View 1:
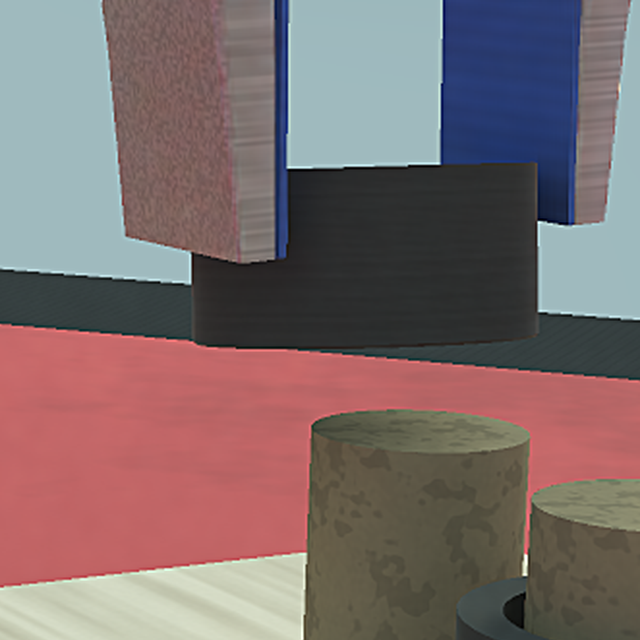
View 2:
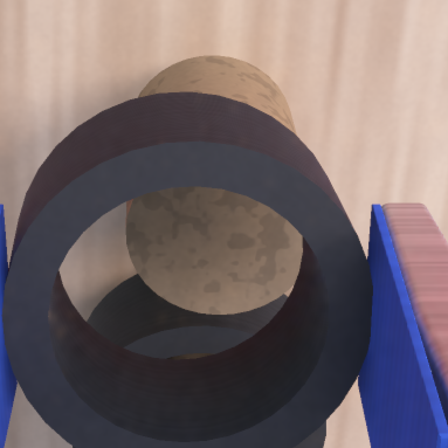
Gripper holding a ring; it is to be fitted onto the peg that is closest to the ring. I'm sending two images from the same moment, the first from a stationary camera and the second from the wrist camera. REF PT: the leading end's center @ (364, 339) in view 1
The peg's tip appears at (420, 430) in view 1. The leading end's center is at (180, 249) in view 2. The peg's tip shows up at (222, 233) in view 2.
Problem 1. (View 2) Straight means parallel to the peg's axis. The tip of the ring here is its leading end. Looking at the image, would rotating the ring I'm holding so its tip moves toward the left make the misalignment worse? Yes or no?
Yes
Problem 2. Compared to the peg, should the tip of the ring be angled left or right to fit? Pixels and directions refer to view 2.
Right.
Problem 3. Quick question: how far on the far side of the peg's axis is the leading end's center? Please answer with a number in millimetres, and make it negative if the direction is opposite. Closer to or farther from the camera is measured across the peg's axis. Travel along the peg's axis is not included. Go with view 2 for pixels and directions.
-3.4
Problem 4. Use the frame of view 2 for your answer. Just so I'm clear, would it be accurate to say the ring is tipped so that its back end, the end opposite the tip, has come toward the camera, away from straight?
Yes
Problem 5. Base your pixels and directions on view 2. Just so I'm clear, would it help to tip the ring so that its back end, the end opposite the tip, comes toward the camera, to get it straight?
No
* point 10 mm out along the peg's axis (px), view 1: (425, 326)
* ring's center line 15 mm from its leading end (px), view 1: (362, 179)
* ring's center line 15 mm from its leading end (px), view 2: (189, 314)
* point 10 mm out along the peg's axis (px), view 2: (228, 281)
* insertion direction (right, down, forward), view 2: [-0.03, -0.46, 0.89]
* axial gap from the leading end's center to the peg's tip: 8.6 mm
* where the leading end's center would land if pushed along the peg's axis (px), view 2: (178, 208)
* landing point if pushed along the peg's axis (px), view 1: (361, 429)
